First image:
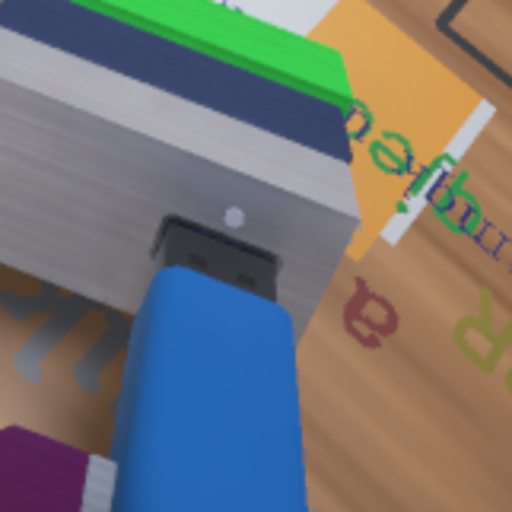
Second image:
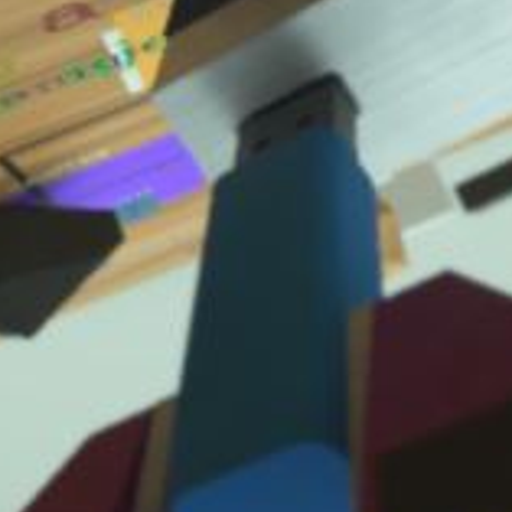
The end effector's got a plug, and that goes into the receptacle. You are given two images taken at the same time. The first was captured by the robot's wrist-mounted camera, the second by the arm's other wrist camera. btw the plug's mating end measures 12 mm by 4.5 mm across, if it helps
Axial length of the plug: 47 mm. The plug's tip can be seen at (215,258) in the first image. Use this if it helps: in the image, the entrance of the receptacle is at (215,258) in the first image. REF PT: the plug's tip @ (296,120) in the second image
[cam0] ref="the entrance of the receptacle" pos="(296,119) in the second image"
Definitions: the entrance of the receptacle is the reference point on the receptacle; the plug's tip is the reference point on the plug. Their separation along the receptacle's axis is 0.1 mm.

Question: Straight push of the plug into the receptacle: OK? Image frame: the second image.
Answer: Yes. It's lined up and straight, so guide it straight in.
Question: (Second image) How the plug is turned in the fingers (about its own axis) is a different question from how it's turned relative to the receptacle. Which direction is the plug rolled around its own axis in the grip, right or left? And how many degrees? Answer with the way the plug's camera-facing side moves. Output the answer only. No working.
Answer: 0°
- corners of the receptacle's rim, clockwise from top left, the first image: (169,217), (279,260), (260,298), (152,255)
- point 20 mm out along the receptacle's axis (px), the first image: (209,376)
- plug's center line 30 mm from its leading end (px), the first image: (205,458)
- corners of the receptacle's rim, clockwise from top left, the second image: (233,127), (334,74), (360,111), (259,163)
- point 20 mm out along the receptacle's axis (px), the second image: (290,242)
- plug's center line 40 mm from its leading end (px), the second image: (281,433)
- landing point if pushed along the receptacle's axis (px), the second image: (296,119)
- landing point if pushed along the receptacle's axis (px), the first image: (215,258)
